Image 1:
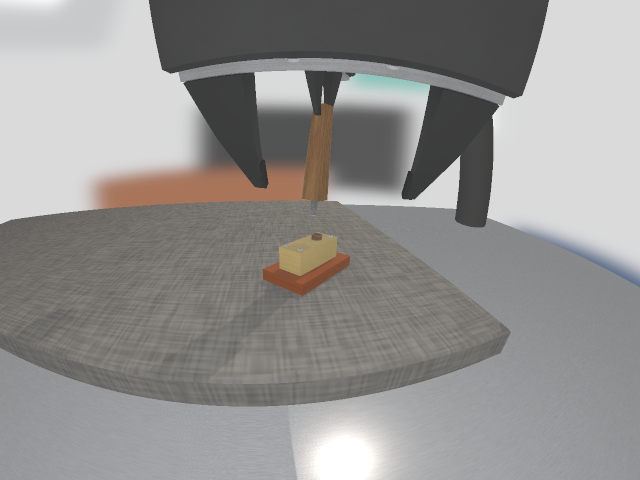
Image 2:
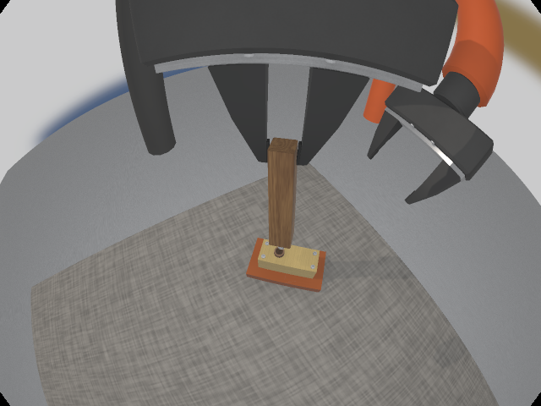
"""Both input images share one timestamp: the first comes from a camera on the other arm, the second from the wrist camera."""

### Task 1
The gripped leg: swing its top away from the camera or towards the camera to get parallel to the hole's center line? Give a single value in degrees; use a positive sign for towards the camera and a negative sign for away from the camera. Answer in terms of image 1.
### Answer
1
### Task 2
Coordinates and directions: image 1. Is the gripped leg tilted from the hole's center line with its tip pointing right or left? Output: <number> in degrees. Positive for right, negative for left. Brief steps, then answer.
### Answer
Tip at (313, 215)
50 mm back along its center line: (317, 170)
If it were straight, that would be at (314, 170)
The difference has a component of 2.5 px right
At about 0.92 px/mm, that's 2.5 / 0.92 = 2.7 mm
Its top leans asin(2.7 / 50) = 3° that way, so its tip points left
Answer: -3
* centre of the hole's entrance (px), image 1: (316, 234)
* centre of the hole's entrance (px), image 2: (279, 251)
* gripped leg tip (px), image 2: (281, 246)
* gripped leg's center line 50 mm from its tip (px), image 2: (282, 217)
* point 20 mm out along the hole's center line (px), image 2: (280, 243)
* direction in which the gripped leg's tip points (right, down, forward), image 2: [0.03, 0.66, 0.75]
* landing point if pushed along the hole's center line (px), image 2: (280, 255)
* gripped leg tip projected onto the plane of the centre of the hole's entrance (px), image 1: (312, 234)
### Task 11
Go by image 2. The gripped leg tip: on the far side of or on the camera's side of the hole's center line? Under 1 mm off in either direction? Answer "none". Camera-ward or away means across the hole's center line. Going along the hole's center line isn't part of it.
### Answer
camera's side
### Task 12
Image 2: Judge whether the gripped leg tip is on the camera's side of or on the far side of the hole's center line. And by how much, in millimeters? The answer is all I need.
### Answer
camera's side, 4.8 mm
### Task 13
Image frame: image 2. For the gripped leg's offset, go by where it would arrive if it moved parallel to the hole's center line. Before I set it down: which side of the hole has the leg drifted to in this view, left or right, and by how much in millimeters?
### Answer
Right, 1.8 millimeters
